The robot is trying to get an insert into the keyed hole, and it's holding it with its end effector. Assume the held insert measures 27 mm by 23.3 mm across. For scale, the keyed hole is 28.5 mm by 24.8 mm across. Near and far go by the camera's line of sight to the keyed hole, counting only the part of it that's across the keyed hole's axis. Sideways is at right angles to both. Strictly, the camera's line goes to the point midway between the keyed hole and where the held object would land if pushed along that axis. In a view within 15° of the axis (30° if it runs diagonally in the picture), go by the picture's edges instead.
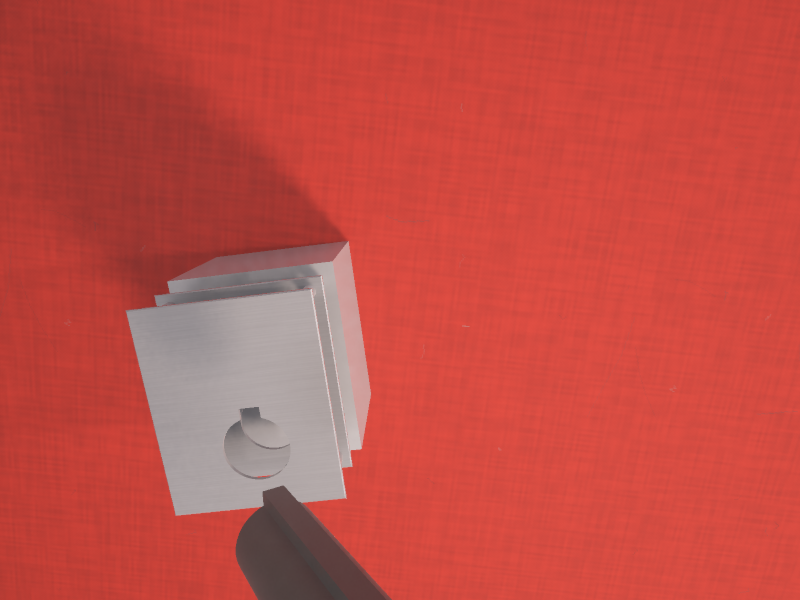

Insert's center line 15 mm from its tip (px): (297,567)
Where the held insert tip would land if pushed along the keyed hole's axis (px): (308,451)
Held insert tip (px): (277,539)
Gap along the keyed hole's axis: 50 mm

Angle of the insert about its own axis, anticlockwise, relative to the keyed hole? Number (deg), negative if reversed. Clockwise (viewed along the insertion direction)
-5.9

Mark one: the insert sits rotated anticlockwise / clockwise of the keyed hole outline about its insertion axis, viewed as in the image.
clockwise

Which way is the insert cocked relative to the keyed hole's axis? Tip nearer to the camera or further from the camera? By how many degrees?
Further, 19.5°

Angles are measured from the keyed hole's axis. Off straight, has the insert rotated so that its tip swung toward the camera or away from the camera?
Away from the camera
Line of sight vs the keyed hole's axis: 31.4°
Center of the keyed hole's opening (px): (256,448)

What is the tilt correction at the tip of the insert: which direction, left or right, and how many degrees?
Right, 27.0°

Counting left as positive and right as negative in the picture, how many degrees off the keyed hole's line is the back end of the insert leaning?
-27.0°

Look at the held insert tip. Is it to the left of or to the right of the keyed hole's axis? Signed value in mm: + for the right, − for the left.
18

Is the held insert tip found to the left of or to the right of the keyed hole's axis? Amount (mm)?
Right, 18 mm
